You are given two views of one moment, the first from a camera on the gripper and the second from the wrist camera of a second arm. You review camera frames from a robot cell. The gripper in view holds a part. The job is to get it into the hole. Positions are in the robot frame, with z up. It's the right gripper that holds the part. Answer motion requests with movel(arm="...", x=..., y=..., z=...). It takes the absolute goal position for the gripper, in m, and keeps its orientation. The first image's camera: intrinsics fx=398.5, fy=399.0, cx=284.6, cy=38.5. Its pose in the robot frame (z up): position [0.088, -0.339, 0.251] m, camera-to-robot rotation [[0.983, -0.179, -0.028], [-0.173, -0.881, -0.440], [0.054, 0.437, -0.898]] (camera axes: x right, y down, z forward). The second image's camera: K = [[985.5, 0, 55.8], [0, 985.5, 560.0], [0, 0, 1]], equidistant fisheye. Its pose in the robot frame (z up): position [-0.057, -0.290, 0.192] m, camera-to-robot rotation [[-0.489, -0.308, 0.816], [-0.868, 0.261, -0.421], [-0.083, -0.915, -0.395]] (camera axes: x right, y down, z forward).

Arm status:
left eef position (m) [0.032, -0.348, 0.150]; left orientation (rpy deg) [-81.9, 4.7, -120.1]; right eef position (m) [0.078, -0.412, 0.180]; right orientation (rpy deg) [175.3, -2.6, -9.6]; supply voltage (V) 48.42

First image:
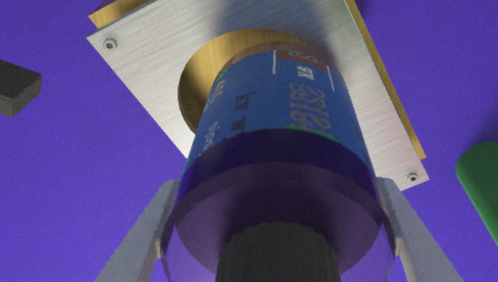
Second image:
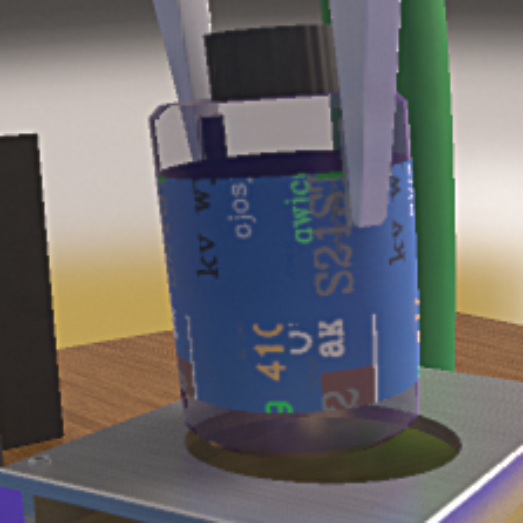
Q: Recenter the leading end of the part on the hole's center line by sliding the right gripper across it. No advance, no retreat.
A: movel(arm="right", x=0.071, y=-0.410, z=0.180)
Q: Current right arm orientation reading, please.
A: [175.3, -2.6, -9.6]
